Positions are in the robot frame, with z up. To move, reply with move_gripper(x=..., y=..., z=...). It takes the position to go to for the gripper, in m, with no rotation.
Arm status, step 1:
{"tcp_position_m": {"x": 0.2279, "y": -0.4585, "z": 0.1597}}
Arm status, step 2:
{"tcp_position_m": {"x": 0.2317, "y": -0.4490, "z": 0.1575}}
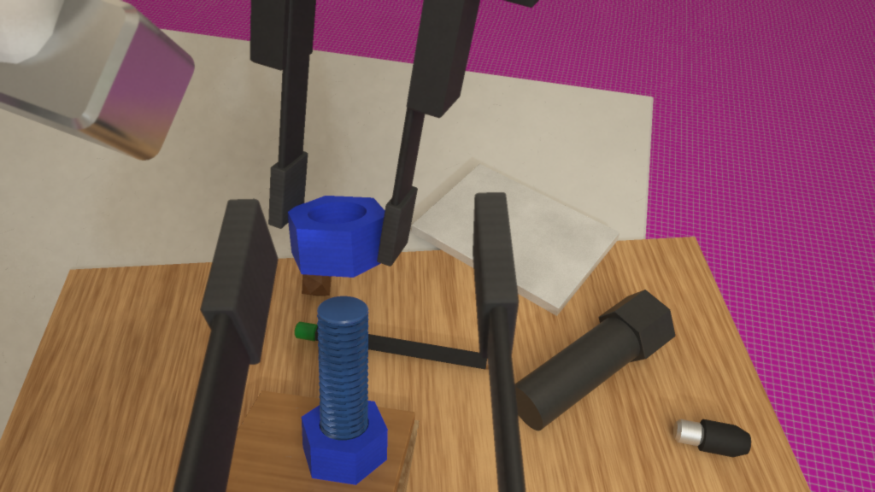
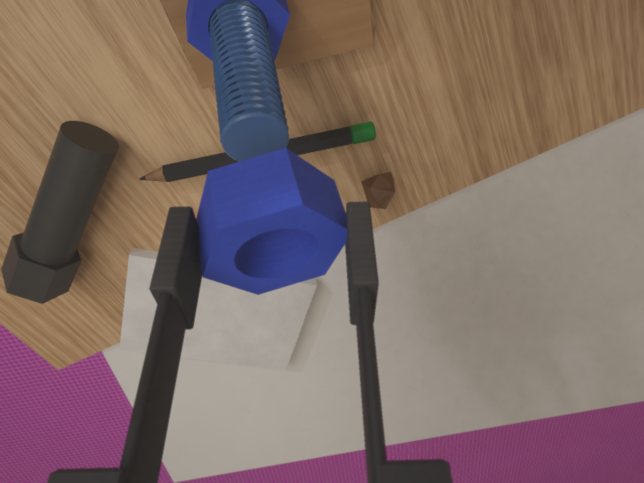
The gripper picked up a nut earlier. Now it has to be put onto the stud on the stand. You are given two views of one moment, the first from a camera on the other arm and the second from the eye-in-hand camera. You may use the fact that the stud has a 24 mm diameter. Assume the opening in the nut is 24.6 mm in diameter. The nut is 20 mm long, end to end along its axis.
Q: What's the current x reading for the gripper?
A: 0.2317 m
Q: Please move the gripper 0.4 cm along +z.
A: move_gripper(x=0.2317, y=-0.4490, z=0.1615)
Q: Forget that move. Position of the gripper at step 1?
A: {"x": 0.2279, "y": -0.4585, "z": 0.1597}
